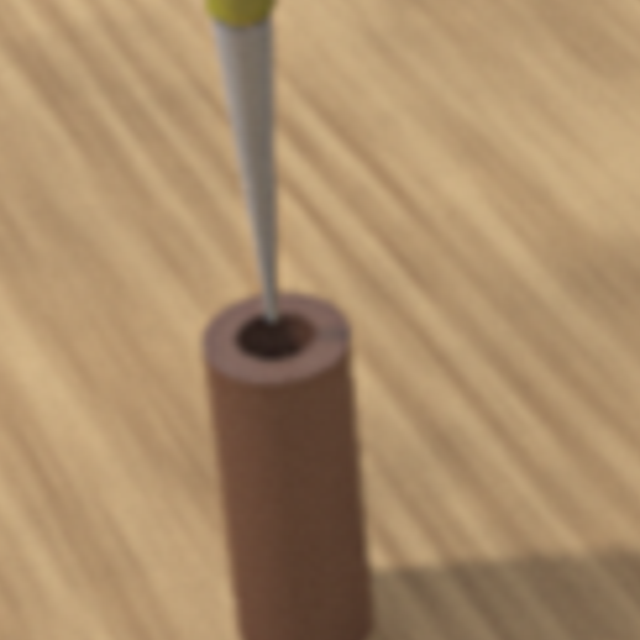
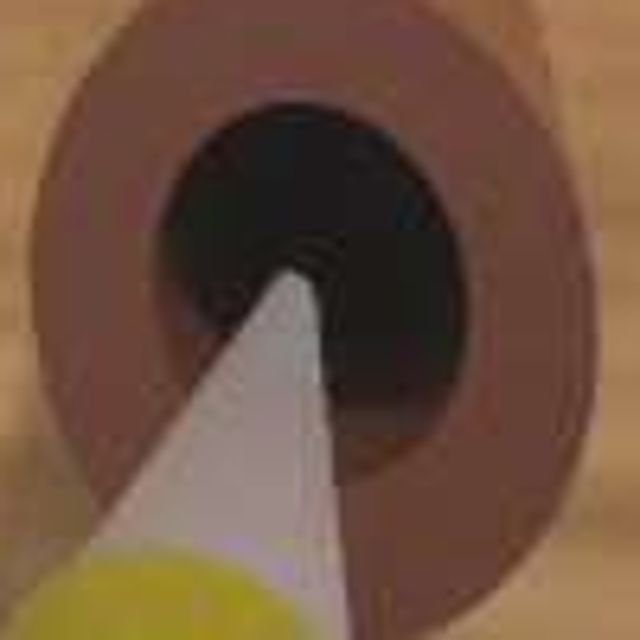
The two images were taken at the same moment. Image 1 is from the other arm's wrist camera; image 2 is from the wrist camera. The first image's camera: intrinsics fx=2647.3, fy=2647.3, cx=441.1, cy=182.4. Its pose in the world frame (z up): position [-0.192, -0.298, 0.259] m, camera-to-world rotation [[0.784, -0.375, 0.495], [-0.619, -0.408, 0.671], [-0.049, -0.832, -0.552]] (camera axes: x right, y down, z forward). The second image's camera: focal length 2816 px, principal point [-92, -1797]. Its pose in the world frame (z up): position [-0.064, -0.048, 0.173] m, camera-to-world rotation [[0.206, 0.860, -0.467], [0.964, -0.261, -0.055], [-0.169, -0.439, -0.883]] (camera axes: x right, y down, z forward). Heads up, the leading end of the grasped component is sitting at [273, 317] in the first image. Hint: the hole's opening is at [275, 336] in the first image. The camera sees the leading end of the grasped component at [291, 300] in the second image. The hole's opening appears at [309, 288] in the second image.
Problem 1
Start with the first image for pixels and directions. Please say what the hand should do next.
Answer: It's lined up and straight, so slide it straight in.
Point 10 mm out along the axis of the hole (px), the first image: [269, 274]
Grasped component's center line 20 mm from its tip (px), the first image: [260, 190]
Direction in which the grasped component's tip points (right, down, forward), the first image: [0.05, 0.83, 0.55]
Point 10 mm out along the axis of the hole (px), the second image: [295, 355]
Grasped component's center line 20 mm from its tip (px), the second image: [254, 458]
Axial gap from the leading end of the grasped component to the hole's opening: 3.4 mm
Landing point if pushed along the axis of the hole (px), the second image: [296, 279]
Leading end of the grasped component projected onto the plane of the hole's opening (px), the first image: [275, 338]

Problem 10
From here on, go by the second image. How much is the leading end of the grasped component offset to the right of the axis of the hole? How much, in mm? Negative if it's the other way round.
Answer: -0.4

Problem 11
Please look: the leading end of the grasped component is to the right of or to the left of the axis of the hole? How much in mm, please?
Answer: 0.4 mm left
